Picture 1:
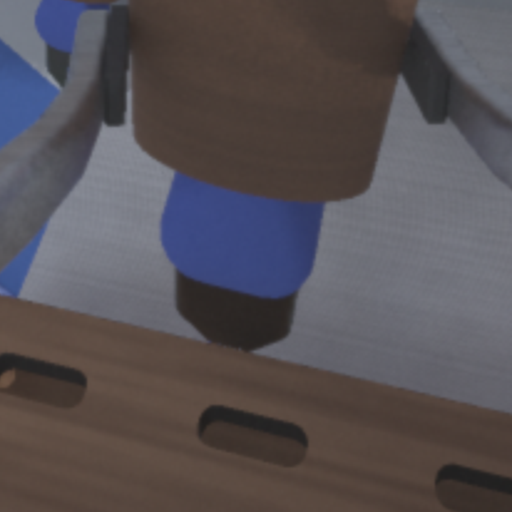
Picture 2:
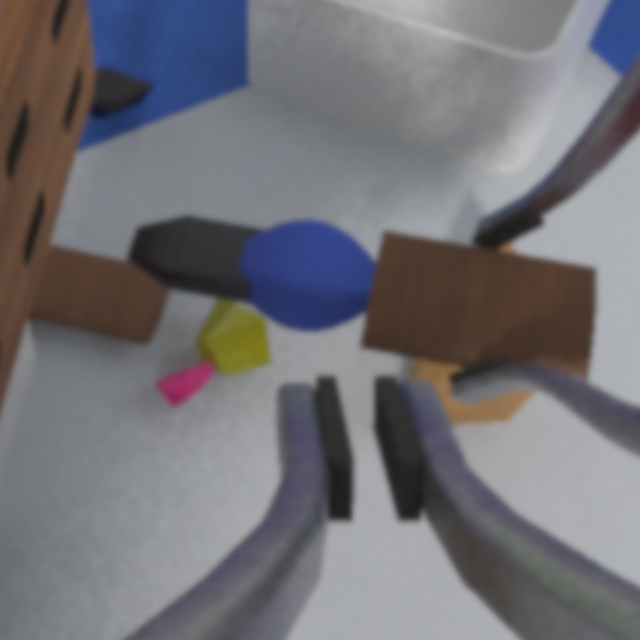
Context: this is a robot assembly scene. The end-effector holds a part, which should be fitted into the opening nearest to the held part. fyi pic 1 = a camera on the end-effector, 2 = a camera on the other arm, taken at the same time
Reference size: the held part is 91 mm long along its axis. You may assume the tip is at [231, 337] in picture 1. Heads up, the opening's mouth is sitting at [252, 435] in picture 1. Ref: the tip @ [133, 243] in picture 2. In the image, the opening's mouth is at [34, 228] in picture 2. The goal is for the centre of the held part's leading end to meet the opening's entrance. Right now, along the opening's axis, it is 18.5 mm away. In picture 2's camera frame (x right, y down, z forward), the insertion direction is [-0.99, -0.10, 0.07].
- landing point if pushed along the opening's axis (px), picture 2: [43, 234]
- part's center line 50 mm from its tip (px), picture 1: [250, 148]
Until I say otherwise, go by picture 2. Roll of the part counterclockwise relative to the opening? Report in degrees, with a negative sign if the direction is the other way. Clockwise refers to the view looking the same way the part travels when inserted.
1
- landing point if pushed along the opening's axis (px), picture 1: [237, 390]
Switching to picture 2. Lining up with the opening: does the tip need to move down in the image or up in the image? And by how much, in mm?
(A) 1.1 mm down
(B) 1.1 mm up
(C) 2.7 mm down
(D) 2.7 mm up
B
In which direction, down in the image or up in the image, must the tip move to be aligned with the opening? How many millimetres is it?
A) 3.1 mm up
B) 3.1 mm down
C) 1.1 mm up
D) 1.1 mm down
C
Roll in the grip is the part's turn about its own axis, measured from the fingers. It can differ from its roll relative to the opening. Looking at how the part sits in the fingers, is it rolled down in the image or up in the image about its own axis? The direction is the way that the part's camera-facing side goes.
up
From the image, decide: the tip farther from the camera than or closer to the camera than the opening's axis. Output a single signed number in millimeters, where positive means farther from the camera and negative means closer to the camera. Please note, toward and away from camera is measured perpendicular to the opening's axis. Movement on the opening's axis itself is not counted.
7.4
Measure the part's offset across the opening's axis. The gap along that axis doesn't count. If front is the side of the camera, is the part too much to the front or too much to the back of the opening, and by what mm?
Too much to the back, 7.4 mm.
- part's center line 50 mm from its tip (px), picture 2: [378, 288]
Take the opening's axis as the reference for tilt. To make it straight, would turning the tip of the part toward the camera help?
Yes
